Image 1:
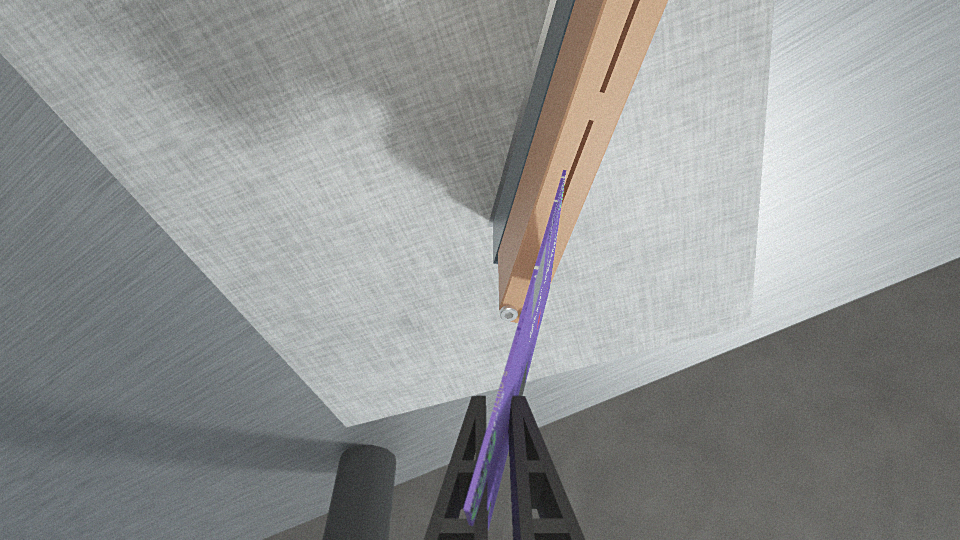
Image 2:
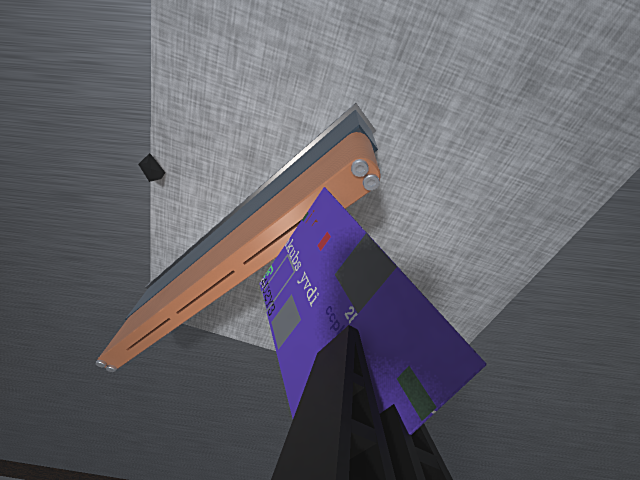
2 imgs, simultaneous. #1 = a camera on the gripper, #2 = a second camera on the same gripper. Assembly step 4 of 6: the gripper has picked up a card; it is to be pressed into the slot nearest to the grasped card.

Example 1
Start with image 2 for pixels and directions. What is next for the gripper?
Tilt the card's back end 20° left and 8° away from the camera, pivoting on its tip. Twist it 13° clockwise, as seen from its back end. Move the card 4.5 mm left and 7.0 mm away from the camera. Then guide it straight in.
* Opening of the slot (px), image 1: [560, 203]
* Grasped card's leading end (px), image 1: [555, 238]
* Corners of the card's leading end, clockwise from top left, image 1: [562, 173], [565, 173], [550, 287], [547, 286]
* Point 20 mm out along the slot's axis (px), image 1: [569, 235]
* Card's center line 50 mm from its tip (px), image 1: [517, 378]
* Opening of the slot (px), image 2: [280, 236]
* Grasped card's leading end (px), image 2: [290, 237]
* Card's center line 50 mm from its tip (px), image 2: [330, 321]
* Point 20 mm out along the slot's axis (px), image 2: [273, 263]
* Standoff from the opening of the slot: 8.5 mm
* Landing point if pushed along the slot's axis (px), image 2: [292, 227]
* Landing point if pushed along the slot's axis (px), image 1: [552, 224]
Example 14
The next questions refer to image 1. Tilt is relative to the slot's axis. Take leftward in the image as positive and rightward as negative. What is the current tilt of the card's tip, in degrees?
-20°
